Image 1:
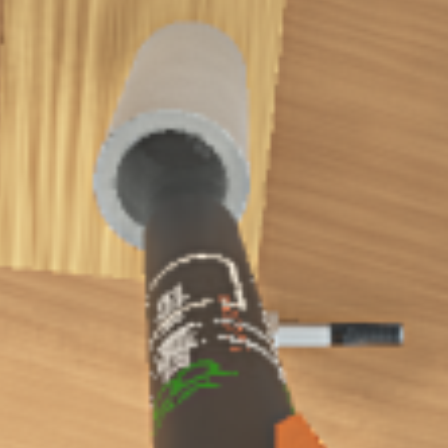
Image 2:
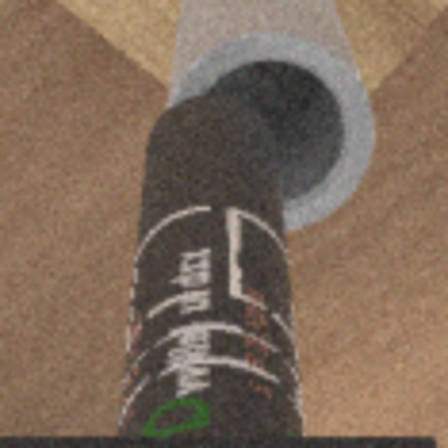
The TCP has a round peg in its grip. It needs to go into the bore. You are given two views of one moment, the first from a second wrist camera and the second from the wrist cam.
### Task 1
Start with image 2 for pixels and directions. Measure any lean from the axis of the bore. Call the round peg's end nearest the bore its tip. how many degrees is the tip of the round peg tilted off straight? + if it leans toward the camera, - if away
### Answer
+7°

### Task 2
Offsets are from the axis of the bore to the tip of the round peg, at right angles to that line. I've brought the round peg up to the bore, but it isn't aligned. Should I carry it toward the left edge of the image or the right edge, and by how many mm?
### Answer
The right edge, 6.8 mm
